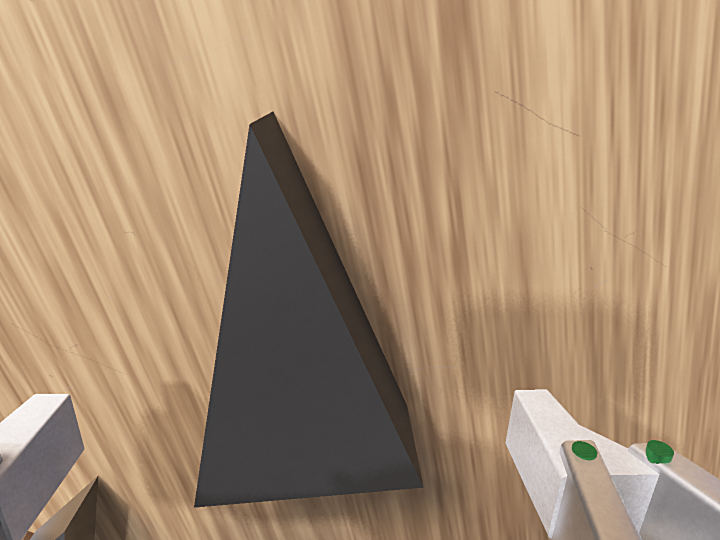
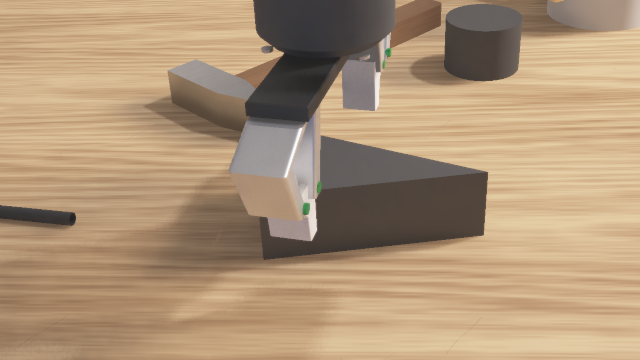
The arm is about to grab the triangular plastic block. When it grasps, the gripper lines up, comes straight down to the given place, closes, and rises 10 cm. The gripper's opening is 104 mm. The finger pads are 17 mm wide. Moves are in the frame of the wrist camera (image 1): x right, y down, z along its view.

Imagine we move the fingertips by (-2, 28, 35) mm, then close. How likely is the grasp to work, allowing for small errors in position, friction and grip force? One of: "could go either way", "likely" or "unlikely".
unlikely

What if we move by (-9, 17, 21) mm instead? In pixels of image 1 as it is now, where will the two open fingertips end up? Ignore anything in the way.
(92, 458) and (457, 452)

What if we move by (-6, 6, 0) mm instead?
(53, 447) and (486, 441)
